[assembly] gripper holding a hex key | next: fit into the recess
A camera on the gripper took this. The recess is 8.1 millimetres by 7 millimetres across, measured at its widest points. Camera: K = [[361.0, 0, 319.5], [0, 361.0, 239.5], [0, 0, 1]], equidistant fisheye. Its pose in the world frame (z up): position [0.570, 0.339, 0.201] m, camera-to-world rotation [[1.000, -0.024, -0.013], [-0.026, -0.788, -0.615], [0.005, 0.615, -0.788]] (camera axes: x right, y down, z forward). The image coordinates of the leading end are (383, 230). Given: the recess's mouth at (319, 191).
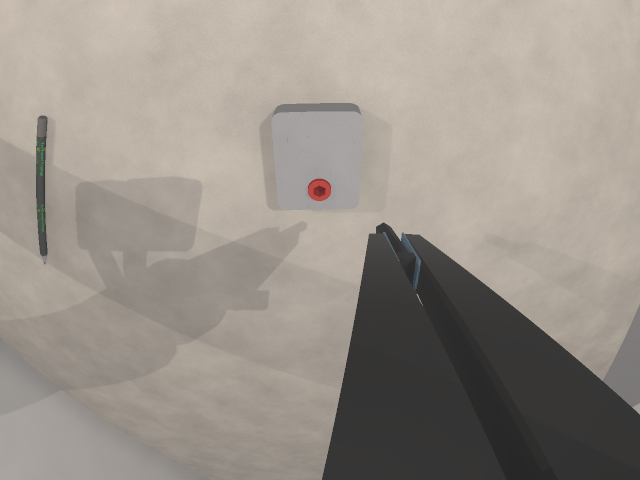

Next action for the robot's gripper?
Swing the hex key's back end 3° left and 19° away from the camera, pivoting on its leading end. Roll it 3° counterclockwise, as seen from its back end. Move the hex key 29.8 mm left and 5.5 mm away from the camera. Then push it straight in.

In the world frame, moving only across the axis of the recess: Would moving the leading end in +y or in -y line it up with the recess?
-y

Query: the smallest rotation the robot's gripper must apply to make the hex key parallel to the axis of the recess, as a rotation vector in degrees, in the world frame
[19, -1, 0]

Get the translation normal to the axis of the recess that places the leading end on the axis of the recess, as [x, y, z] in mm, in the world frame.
[-29.0, -9.0, 0.0]

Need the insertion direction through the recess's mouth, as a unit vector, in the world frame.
[0.00, 0.00, -1.00]
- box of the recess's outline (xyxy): [313, 185, 325, 196]
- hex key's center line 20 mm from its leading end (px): (391, 244)
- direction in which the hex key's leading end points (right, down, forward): [-0.01, -0.32, 0.95]
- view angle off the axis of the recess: 30°
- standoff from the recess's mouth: 51.5 mm
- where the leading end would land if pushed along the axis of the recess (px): (369, 176)
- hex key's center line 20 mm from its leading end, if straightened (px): (389, 259)
